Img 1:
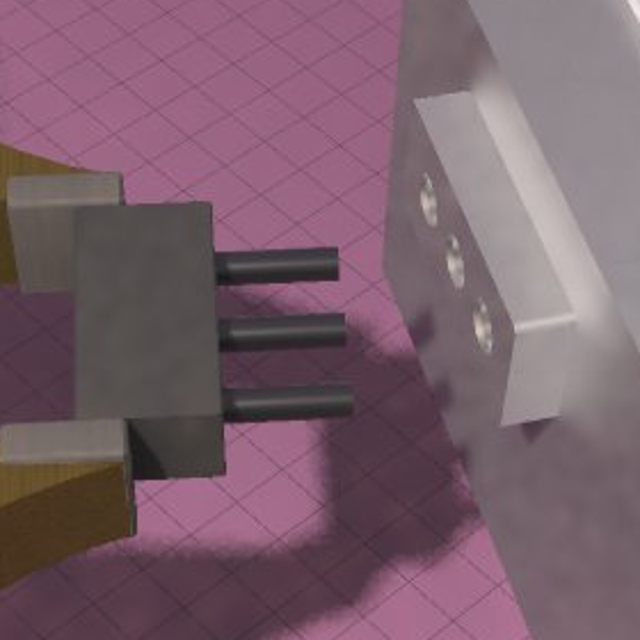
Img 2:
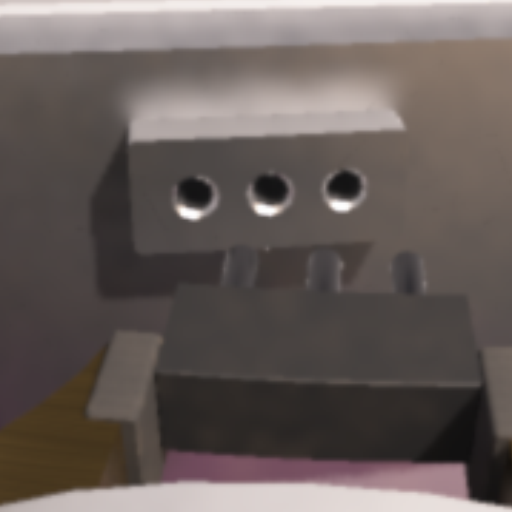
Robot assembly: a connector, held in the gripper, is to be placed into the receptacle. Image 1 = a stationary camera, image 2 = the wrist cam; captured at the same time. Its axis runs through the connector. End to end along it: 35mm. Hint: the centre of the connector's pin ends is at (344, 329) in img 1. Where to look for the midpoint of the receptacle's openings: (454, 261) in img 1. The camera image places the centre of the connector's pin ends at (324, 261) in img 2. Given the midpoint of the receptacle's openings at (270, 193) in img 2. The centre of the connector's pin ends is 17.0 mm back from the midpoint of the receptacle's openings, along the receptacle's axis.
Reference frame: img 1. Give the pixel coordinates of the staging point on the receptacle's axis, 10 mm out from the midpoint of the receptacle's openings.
(384, 274)
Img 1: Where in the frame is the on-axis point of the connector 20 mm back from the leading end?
(194, 336)
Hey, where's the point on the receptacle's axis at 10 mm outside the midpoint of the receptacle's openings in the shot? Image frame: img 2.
(279, 223)
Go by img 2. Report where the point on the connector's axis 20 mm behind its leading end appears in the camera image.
(320, 344)
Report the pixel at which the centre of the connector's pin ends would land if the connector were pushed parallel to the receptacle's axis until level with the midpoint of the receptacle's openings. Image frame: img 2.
(306, 207)
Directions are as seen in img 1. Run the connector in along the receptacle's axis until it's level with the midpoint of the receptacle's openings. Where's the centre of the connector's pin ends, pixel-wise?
(465, 306)
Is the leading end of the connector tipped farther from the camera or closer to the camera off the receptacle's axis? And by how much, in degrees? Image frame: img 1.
9° closer
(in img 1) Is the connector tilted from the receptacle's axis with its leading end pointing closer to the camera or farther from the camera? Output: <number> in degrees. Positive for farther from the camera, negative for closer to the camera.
-9
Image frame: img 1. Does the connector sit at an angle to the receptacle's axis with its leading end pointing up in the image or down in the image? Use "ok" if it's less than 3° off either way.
Down
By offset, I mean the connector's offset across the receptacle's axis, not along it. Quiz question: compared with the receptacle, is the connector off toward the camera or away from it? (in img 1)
Toward it
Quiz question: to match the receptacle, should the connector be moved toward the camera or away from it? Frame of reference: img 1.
Away from it
